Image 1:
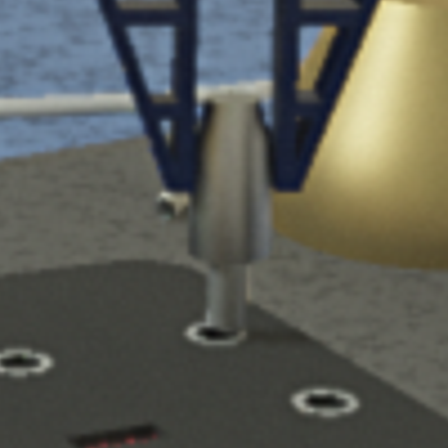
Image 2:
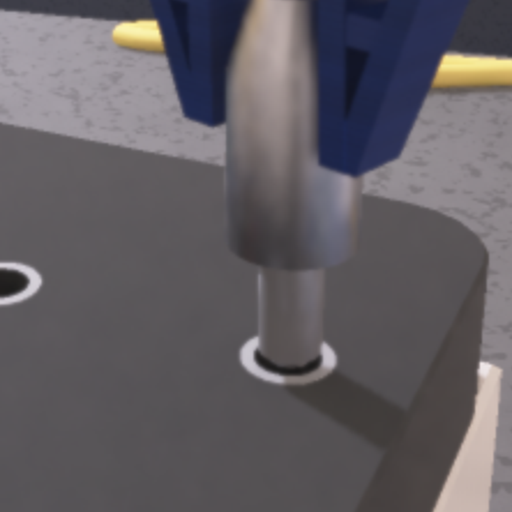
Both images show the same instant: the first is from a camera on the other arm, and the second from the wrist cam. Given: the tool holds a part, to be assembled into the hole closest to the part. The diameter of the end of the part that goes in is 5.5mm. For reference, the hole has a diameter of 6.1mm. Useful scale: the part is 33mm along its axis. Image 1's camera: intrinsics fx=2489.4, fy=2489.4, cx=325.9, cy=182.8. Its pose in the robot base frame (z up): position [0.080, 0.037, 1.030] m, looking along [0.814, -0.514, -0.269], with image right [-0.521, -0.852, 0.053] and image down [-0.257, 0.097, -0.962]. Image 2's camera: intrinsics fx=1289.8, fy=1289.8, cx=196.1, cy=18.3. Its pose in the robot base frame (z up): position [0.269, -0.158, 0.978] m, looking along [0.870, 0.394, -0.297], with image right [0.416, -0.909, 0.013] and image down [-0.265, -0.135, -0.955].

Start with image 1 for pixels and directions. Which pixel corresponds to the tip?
(226, 327)
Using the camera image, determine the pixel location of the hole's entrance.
(216, 333)
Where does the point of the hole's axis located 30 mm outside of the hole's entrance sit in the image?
(225, 123)
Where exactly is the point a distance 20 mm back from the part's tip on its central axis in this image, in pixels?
(230, 188)
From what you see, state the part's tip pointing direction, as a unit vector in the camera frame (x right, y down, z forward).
[-0.04, 0.96, 0.27]
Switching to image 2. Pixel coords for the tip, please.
(289, 355)
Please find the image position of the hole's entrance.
(288, 357)
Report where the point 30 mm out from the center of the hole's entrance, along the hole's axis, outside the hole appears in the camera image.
(300, 30)
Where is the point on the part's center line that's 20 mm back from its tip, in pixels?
(294, 138)
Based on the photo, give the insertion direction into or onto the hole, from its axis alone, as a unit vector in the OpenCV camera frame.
[-0.01, 0.95, 0.30]
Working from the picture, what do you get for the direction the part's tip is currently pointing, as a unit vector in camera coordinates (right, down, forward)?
[0.00, 0.96, 0.29]
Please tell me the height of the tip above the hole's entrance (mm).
1.3
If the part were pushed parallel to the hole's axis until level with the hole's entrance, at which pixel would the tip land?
(289, 368)
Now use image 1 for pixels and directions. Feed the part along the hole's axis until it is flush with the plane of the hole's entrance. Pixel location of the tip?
(226, 336)
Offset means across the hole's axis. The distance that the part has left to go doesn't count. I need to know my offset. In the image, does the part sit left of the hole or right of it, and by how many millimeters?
Right of it, 1.4 mm
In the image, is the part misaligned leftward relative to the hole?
No
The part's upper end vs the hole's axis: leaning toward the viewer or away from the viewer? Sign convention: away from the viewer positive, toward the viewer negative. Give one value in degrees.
0
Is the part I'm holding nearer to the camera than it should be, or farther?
It's nearer than it should be.
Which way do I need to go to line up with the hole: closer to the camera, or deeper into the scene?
Deeper into the scene.
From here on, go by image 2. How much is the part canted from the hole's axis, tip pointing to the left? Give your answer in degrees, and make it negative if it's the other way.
-1
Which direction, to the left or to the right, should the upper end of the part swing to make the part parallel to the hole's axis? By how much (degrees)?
1° right
